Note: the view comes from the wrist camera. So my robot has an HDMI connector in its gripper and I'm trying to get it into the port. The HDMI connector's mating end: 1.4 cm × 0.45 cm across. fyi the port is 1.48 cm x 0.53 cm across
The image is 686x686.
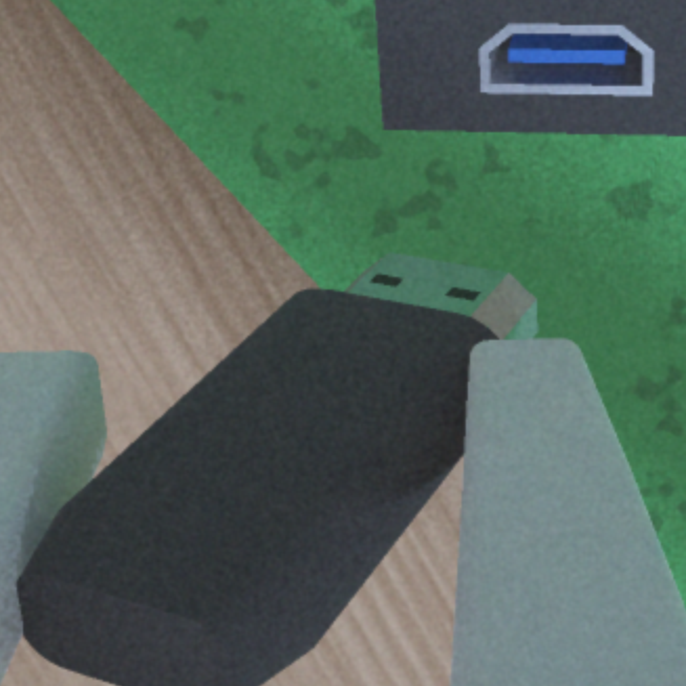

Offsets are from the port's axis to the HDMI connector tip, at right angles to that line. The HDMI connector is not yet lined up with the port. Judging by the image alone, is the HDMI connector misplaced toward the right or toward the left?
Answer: Toward the left
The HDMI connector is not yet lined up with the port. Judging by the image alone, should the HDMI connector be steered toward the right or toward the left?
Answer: Toward the right
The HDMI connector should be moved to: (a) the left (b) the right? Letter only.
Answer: b
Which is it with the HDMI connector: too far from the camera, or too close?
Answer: Too far from the camera, 3.1 mm.
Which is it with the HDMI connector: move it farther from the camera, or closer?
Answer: Move it closer to the camera, 3.1 mm.
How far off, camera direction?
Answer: 3.1 mm too far from the camera.
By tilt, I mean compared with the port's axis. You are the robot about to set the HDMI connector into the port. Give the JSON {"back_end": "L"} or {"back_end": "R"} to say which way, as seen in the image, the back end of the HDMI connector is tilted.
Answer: {"back_end": "L"}
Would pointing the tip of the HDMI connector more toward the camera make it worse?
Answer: Yes
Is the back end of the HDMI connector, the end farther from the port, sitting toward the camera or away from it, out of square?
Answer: Away from it
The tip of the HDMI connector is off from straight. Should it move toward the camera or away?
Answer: away
